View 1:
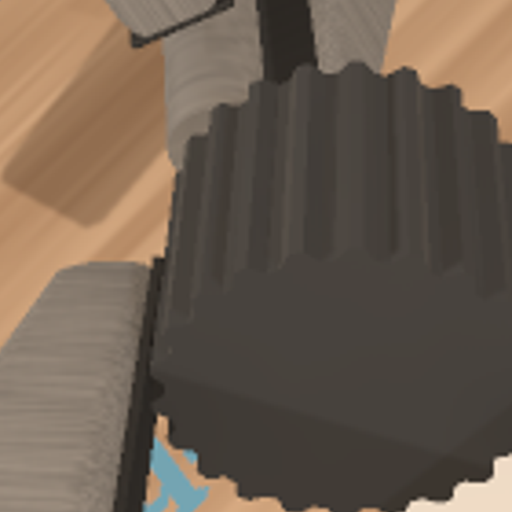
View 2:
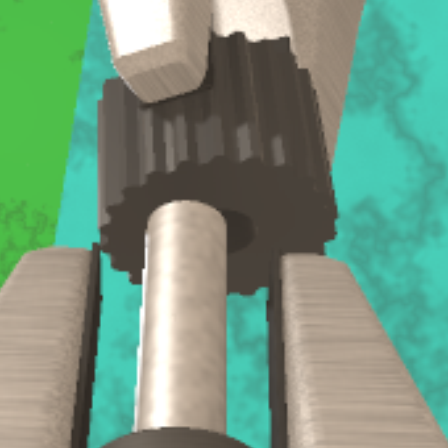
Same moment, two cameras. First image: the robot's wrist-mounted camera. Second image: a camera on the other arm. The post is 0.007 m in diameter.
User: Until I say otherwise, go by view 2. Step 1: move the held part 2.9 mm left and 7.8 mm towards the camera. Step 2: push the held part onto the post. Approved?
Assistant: Not yet. Swing the held part's back end 5 deg right and 5 deg away from the camera, pivoting on its leading end. Then make that move, and slide it straight on.
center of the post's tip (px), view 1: (219, 147)
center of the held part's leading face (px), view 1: (351, 200)
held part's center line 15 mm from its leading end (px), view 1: (349, 377)
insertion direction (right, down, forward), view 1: [-0.13, -0.63, 0.76]
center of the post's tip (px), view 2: (186, 228)
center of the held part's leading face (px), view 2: (219, 233)
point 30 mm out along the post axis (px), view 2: (194, 15)
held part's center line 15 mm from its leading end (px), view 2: (207, 116)
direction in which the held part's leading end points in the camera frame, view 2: [0.07, 0.71, -0.70]
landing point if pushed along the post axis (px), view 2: (218, 285)
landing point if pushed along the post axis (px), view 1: (341, 133)
